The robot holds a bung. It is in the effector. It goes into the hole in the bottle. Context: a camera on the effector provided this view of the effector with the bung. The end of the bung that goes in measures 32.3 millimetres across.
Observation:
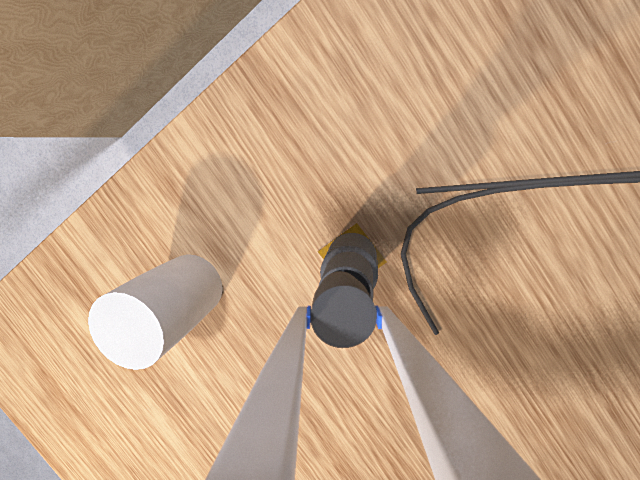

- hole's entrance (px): (345, 293)
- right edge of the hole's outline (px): (370, 299)
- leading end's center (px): (339, 290)
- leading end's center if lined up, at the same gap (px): (344, 298)

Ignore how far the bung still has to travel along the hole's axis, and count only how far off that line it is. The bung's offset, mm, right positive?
-4 mm

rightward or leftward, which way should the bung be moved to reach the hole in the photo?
rightward

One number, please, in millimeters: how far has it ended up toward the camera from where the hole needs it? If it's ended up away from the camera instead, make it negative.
+4 mm

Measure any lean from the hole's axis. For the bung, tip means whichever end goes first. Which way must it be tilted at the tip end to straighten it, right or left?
right

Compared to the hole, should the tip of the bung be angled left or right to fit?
Right.
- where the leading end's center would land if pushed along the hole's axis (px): (340, 286)
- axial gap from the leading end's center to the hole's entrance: 8 mm
